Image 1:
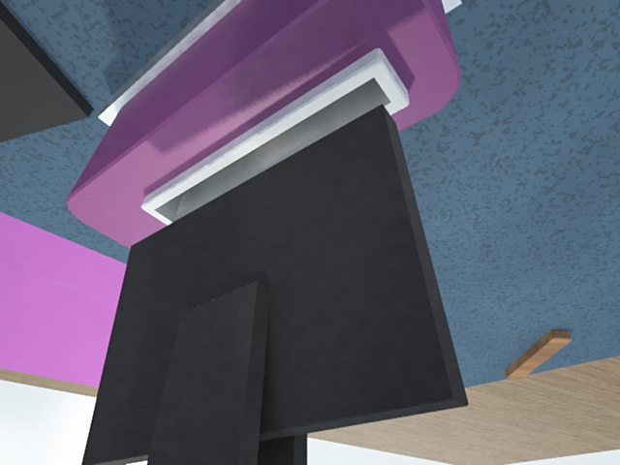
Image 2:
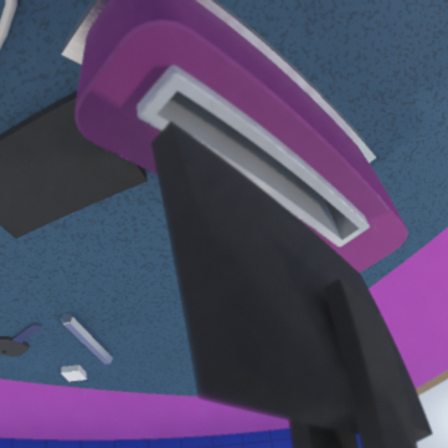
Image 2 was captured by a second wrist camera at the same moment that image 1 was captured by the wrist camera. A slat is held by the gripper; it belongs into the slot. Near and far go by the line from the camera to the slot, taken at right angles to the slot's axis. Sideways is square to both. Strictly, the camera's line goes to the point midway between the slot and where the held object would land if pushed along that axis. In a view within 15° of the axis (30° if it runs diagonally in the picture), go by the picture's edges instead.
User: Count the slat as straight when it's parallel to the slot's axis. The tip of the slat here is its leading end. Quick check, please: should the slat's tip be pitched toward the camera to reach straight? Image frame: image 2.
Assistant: Yes

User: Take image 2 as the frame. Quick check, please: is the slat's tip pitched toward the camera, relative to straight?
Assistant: No

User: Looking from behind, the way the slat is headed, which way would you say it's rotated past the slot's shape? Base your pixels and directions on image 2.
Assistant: Clockwise.

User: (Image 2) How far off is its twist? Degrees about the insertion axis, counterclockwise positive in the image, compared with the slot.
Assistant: -2

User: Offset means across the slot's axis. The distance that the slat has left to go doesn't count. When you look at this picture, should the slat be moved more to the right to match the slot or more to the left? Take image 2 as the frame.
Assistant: right

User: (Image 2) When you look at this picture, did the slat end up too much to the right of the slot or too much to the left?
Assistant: left

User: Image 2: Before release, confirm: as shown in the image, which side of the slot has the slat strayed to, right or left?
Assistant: Left

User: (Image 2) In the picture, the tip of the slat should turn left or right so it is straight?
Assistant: right
